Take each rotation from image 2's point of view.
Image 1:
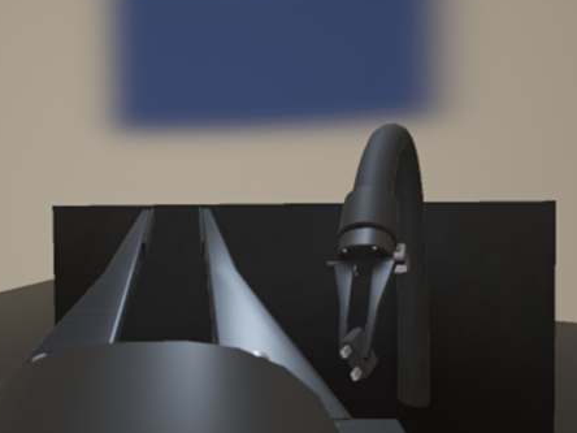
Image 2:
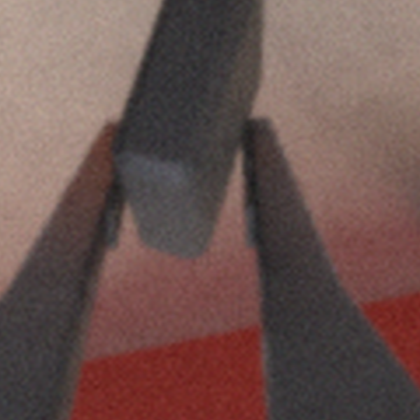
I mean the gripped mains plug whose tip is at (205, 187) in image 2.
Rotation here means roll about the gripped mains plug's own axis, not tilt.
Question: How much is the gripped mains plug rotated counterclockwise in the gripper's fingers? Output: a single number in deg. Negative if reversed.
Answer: -18
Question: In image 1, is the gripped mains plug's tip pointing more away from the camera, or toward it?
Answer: toward
